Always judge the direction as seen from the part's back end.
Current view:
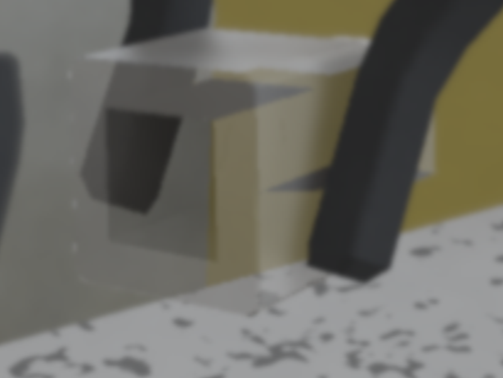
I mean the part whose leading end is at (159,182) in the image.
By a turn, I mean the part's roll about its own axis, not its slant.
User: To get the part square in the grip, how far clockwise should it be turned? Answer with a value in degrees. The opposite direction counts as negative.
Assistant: -6
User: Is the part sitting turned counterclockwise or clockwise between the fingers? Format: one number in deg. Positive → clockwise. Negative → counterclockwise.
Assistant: 6
